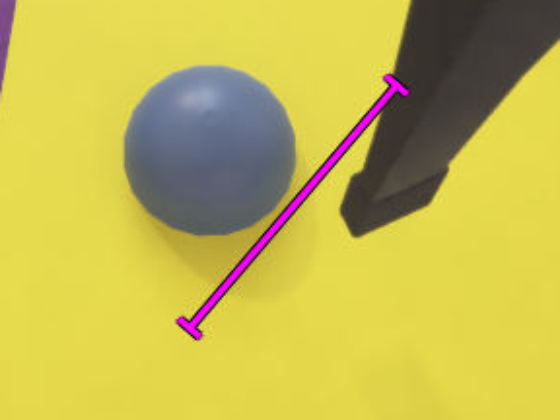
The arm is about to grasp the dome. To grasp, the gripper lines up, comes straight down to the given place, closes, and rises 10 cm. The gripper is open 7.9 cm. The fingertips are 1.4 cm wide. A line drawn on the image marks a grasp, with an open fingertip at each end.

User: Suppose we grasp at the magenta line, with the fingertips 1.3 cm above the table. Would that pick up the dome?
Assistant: No
